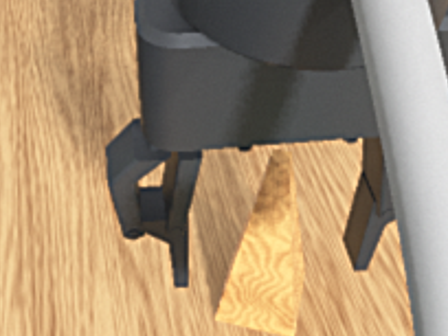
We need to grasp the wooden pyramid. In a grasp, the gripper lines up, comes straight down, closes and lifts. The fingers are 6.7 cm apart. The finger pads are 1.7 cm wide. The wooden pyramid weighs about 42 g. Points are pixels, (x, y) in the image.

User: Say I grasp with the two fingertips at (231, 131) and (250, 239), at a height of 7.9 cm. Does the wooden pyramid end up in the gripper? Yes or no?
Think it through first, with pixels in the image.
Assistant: Way in: clear.
The fingers overlap it by 1.6 cm from their tips.
They only catch its edge, so the first finger pushes it aside.
Answer: No
